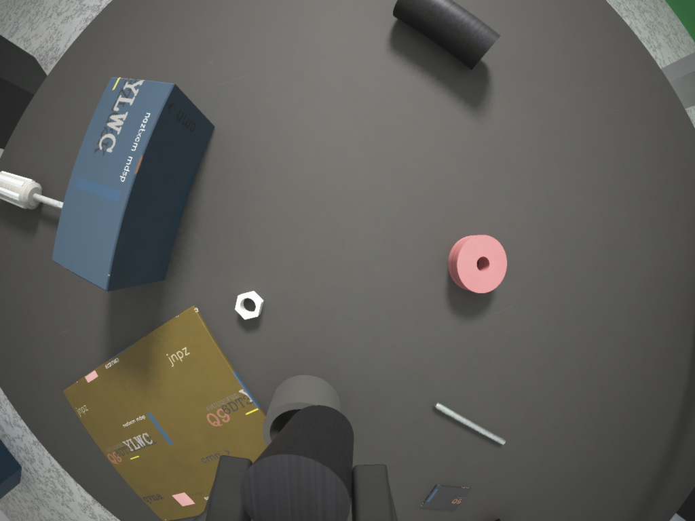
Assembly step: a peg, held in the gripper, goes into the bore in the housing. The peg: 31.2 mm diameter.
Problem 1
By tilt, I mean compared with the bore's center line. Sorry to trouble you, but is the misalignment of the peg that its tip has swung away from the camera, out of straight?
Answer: Yes

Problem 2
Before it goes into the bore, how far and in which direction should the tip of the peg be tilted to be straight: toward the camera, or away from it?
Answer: 15° toward the camera

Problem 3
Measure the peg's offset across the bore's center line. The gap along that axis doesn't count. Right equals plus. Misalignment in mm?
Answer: 8 mm

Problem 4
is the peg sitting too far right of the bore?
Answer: yes

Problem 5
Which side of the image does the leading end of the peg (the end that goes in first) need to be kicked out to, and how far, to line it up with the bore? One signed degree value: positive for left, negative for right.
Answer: 7°

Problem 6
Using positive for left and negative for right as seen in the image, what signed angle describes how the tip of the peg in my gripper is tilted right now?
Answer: -7°

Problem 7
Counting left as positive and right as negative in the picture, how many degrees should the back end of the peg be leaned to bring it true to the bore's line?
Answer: -7°

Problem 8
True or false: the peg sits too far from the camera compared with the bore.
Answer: False
